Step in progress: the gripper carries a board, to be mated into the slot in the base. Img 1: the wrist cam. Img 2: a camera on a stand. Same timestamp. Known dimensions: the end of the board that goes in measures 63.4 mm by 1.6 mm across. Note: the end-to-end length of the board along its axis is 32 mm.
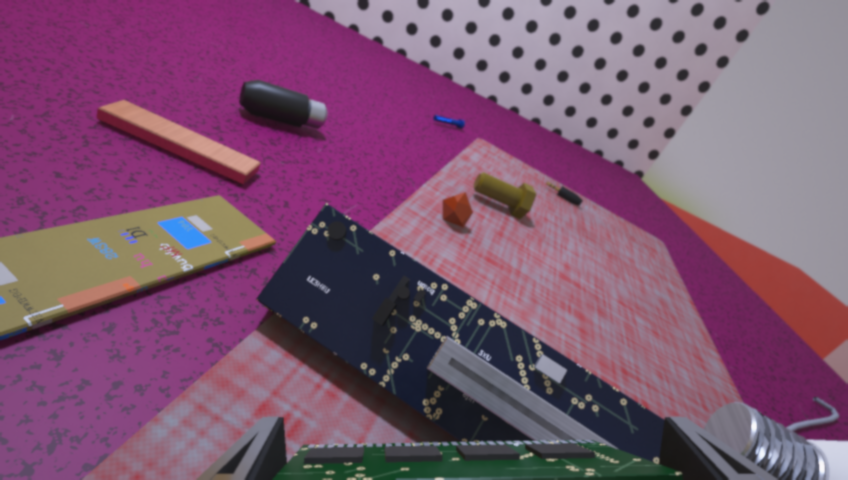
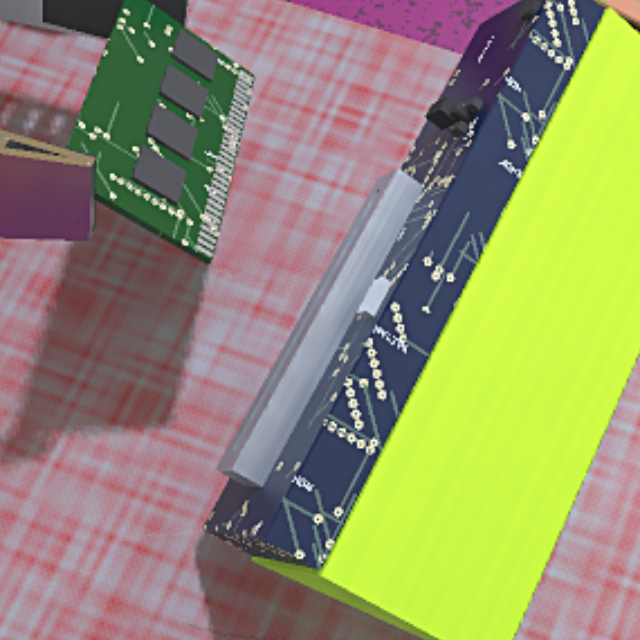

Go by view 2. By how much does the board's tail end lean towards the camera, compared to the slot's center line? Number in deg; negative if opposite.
5.5
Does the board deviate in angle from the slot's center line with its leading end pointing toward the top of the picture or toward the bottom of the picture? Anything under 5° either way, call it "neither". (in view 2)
neither
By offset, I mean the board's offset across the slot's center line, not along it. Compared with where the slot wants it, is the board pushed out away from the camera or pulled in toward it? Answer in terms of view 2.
Pushed out
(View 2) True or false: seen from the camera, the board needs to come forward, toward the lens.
True
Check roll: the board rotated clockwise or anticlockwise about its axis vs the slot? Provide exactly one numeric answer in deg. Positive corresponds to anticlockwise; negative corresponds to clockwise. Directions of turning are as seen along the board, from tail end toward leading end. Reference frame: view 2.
33.1
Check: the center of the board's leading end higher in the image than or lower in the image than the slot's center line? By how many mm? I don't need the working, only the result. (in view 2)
17.3 mm higher
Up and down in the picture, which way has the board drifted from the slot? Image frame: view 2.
Up
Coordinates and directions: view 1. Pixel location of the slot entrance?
x=549, y=427
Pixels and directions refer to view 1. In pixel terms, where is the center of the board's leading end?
x=451, y=446
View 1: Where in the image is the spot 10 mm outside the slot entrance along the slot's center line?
x=559, y=433
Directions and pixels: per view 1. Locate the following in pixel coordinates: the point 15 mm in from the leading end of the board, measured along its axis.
x=464, y=460
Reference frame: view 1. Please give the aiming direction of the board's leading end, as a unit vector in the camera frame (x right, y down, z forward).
[-0.09, 0.26, 0.96]
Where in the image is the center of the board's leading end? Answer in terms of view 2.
x=233, y=162
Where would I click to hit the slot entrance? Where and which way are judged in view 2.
x=309, y=313
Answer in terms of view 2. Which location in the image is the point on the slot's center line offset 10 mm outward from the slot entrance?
x=268, y=287
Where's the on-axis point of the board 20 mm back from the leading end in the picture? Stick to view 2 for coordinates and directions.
x=150, y=109
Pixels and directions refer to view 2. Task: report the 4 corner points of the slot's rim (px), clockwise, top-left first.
x=375, y=191, x=379, y=189, x=236, y=447, x=233, y=447
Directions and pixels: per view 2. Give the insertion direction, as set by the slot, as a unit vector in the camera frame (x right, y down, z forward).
[0.73, 0.52, 0.44]
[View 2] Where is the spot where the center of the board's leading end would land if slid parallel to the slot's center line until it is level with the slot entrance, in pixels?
x=332, y=231
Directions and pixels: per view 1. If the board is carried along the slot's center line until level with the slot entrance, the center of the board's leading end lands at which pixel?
x=446, y=426
